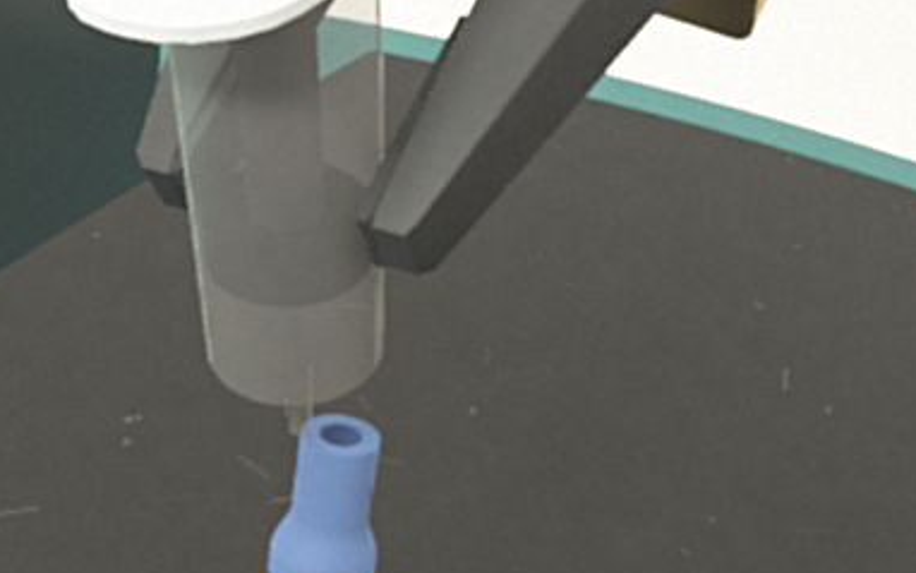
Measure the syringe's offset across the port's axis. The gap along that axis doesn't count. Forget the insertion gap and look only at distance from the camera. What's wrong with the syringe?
Too close to the camera.

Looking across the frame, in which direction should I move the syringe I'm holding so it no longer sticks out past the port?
To the right.

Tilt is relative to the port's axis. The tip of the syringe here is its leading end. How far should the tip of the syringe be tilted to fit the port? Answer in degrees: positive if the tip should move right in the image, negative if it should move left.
-7°

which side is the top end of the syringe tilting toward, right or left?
left

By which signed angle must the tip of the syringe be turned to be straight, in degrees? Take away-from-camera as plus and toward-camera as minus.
-16°

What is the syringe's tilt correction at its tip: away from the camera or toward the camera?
The tip needs 16° toward the camera.
